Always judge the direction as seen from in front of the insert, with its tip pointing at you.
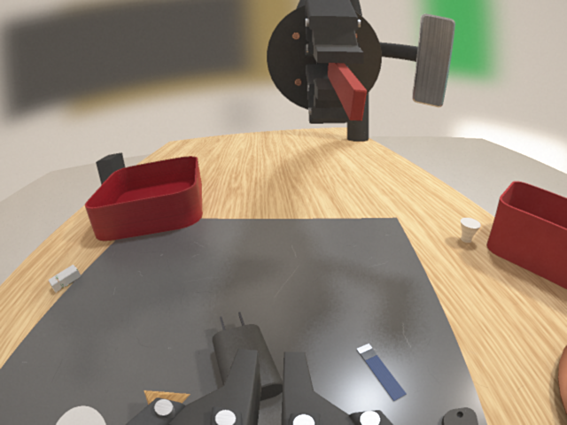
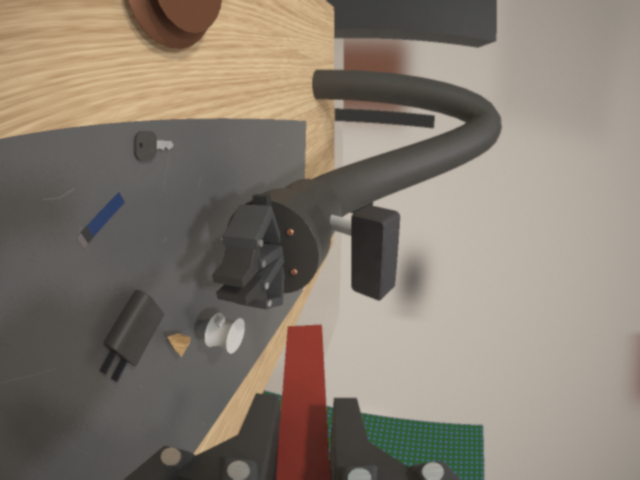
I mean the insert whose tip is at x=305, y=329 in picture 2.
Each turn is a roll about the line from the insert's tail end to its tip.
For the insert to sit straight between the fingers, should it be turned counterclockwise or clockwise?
counterclockwise

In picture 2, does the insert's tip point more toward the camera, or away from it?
away

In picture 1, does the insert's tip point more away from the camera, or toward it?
toward
